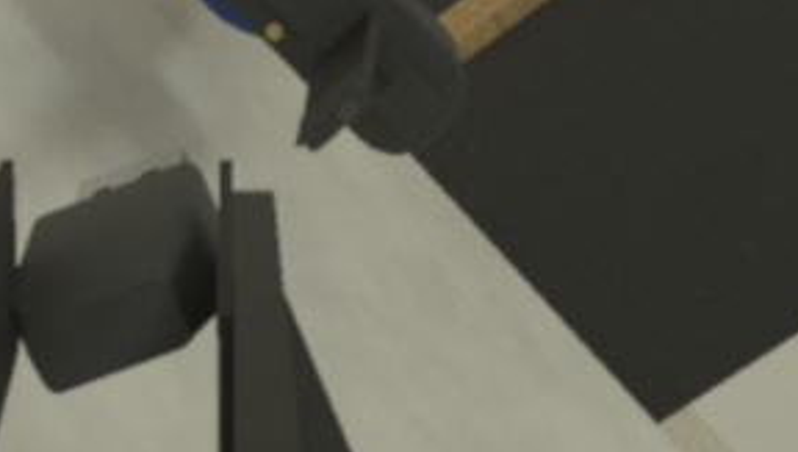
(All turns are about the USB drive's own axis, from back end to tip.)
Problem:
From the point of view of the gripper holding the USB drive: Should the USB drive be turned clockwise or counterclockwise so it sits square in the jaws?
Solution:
clockwise

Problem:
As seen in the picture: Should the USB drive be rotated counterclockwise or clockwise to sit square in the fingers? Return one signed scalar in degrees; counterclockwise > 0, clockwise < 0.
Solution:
-22

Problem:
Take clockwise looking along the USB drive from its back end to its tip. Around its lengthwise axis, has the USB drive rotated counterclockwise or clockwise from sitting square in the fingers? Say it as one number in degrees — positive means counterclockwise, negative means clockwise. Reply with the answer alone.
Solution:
22
